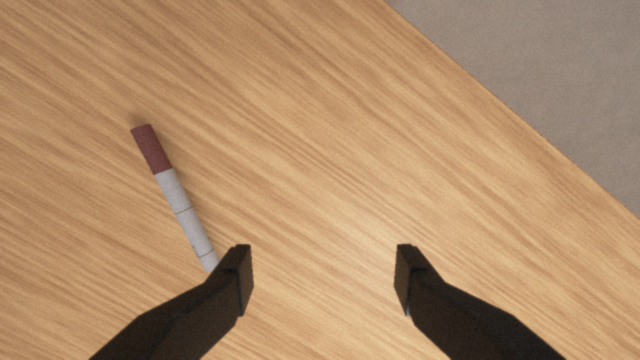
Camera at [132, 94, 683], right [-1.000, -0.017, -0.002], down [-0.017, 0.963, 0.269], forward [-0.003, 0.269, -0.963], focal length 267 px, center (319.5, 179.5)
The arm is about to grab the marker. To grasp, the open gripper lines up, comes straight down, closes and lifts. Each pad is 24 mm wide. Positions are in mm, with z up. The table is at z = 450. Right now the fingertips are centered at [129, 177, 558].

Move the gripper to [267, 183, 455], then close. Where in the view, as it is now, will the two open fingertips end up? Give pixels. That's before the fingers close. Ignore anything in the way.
[129, 204] and [213, 203]

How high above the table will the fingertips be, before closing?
5 mm

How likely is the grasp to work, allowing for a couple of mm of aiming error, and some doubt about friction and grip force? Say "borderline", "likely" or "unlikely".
likely

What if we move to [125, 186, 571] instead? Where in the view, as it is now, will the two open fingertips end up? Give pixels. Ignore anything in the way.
[255, 296] and [408, 296]

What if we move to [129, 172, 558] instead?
[252, 257] and [395, 257]

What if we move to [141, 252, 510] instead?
[257, 314] and [354, 313]

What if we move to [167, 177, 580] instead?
[157, 292] and [324, 292]
